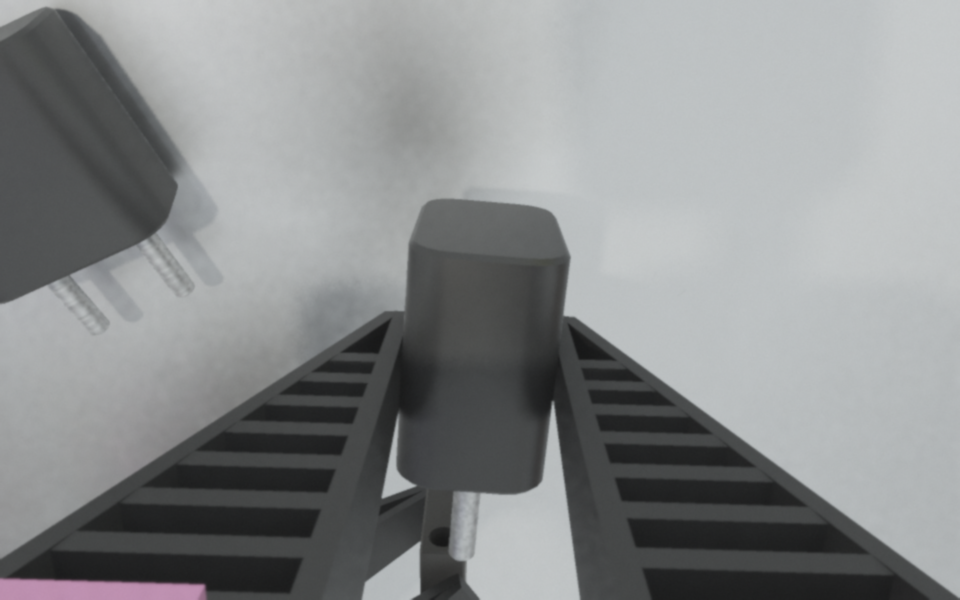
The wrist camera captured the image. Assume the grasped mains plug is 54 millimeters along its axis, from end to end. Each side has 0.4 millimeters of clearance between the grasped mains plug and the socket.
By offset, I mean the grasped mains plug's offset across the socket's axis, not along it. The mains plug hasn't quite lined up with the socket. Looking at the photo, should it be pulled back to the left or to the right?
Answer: It should be pulled back to the left.
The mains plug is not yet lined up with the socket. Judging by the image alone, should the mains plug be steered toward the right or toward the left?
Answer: Toward the left
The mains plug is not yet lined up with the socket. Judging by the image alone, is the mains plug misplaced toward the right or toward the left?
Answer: Toward the right
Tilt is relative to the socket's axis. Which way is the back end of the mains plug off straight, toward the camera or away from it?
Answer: Away from the camera, by 5°.
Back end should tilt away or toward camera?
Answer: toward
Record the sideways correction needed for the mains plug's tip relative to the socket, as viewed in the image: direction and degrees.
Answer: Right, 4°
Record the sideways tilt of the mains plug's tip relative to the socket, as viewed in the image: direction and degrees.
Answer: Left, 4°
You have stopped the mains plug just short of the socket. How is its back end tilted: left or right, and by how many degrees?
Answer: Right, 4°
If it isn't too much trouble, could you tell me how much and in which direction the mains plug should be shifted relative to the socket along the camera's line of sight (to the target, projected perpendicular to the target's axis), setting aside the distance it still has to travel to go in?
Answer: 8 mm away from the camera
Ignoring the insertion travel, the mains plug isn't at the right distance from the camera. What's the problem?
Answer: It's too close to the camera.
